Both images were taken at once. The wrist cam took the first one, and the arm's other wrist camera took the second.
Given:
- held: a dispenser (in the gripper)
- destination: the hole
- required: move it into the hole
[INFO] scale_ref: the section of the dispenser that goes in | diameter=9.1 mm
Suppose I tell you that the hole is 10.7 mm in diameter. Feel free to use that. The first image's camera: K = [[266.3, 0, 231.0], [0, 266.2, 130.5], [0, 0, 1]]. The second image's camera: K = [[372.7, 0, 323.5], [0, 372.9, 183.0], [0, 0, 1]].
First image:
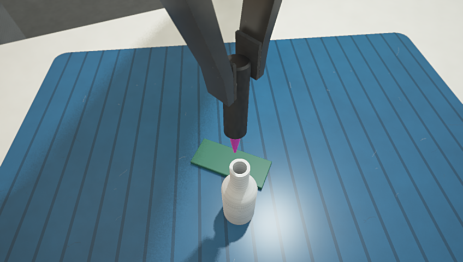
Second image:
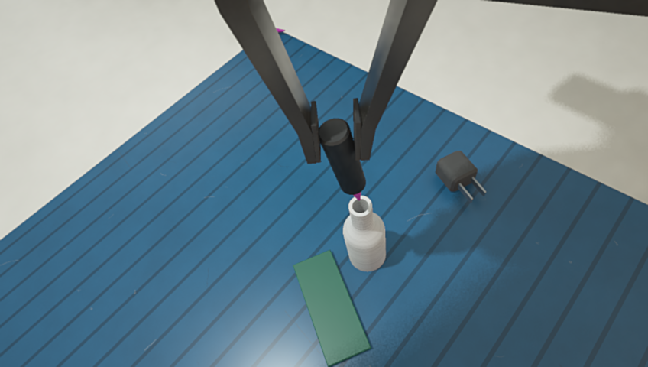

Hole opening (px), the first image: (239, 167)
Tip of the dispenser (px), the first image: (234, 151)
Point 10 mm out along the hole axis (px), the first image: (239, 160)
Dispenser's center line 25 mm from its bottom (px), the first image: (235, 126)
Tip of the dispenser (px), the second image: (359, 199)
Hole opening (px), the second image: (360, 205)
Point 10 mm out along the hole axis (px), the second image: (359, 198)
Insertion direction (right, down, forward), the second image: [0.15, 0.53, 0.84]
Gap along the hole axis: 16.5 mm
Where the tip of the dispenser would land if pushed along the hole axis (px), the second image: (361, 212)
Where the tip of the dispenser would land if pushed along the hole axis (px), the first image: (235, 164)

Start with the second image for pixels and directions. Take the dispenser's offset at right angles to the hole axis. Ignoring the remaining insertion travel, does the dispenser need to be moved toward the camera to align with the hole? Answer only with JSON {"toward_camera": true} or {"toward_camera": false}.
{"toward_camera": false}

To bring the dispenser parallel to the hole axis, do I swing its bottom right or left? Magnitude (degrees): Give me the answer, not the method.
6° left

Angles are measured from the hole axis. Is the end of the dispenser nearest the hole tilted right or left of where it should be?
right

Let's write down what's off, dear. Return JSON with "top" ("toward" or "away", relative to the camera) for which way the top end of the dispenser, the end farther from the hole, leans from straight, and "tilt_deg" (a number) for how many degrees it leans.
{"top": "toward", "tilt_deg": 3}

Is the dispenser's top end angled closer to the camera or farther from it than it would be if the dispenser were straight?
It's angled closer to the camera.
